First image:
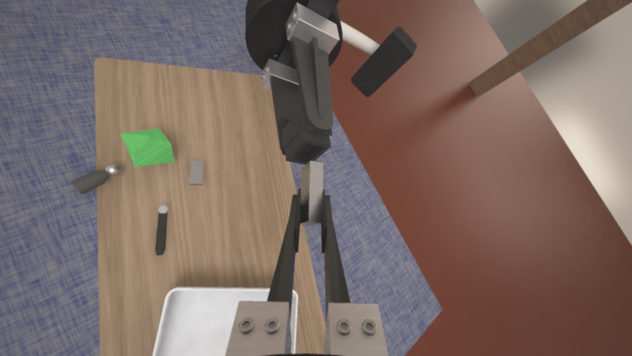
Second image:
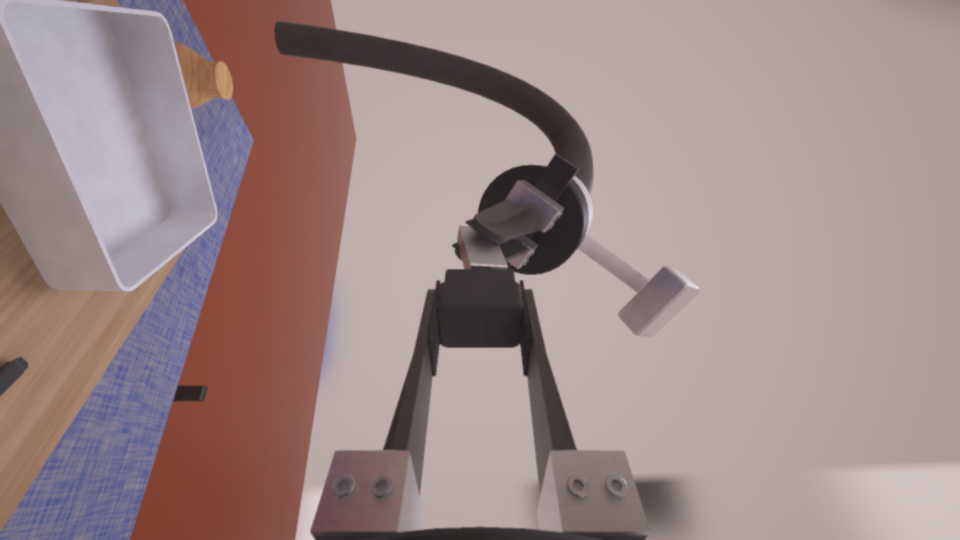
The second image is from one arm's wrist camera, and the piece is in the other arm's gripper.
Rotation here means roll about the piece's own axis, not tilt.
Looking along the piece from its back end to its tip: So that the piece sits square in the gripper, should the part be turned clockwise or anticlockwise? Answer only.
Anticlockwise
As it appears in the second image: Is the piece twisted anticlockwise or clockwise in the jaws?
Anticlockwise
